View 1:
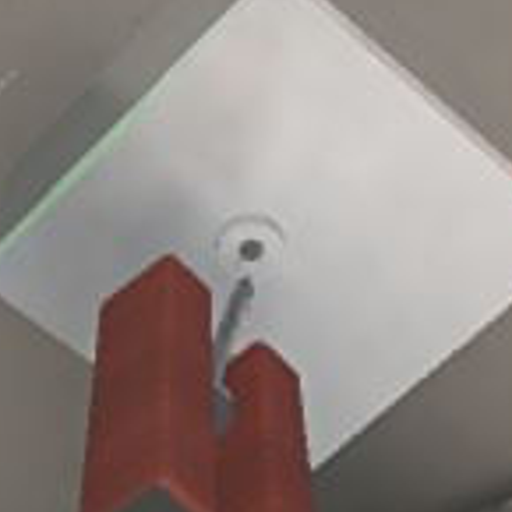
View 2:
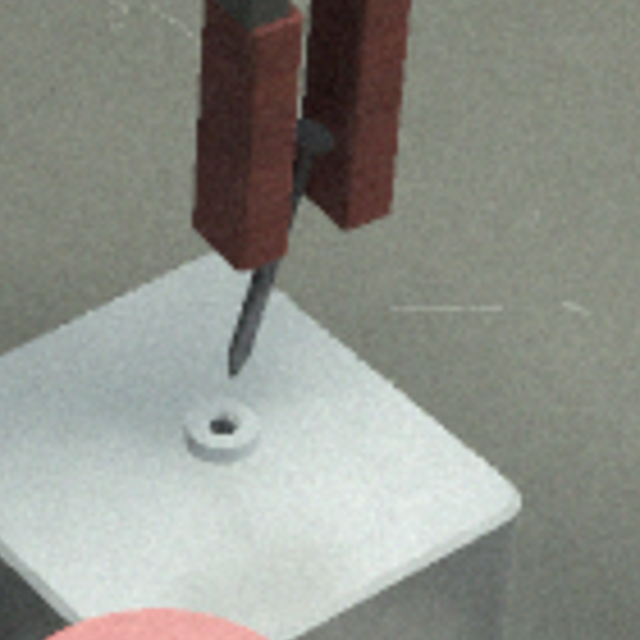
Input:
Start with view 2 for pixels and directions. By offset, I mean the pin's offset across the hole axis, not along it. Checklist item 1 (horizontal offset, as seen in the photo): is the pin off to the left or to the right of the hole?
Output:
Right
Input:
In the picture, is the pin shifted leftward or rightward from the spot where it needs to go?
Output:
It's shifted rightward.
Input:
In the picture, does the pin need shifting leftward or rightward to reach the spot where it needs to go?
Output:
It needs shifting leftward.
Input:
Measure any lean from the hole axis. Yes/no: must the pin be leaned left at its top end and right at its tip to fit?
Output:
yes
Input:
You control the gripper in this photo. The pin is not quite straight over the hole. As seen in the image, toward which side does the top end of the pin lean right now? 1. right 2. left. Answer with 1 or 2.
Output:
1
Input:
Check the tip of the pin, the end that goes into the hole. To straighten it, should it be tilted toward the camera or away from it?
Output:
Away from it
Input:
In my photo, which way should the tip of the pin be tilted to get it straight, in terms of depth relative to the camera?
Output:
Away from the camera
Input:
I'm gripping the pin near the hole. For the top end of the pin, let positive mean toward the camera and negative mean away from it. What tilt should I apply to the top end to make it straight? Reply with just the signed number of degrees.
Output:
8.5
